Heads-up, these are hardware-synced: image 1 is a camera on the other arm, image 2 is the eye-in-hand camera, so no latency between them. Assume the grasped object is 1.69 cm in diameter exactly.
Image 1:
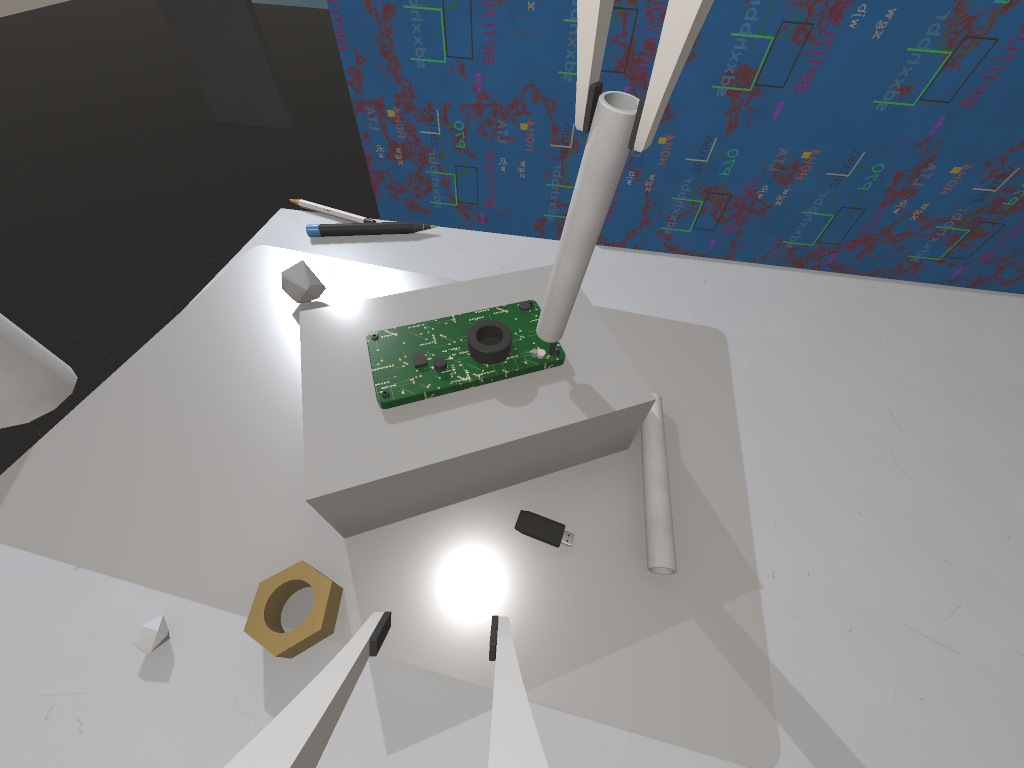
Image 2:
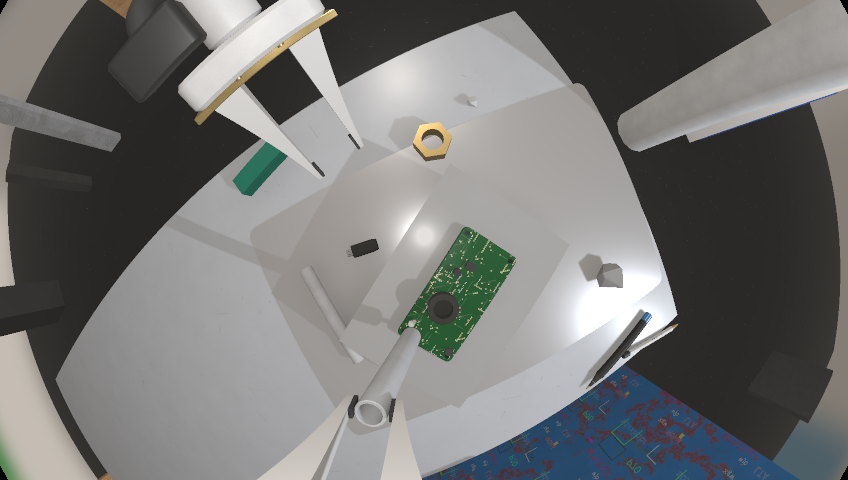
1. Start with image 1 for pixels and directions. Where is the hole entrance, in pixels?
[489, 335]
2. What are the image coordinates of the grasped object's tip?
[549, 331]
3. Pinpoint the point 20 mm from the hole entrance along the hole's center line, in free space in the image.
[489, 311]
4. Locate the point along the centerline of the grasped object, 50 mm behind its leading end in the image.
[569, 269]
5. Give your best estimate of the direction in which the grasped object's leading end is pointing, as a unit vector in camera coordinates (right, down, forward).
[-0.13, 0.54, 0.83]
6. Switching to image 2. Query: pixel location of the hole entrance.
[443, 309]
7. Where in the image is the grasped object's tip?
[411, 336]
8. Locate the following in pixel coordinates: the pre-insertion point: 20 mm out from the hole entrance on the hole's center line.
[444, 315]
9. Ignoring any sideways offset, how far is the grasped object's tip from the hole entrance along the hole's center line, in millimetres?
3 mm
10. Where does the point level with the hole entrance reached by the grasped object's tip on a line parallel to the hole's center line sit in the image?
[411, 335]
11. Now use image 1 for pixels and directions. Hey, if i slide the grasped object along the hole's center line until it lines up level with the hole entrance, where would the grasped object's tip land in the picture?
[549, 335]
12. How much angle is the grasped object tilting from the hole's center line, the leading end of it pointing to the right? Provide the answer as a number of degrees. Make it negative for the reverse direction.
-6
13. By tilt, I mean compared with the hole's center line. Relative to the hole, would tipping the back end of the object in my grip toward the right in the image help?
No
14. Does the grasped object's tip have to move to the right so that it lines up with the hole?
no
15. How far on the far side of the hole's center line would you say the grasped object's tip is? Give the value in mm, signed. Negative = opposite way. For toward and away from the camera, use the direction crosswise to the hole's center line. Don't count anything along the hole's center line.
4
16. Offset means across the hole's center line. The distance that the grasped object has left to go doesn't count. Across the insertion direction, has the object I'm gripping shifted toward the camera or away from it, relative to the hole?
It has shifted away from the camera.
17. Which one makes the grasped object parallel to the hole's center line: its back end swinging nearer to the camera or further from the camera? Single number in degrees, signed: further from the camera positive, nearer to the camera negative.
4
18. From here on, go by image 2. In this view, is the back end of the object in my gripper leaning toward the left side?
Yes
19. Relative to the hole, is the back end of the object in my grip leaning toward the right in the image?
No
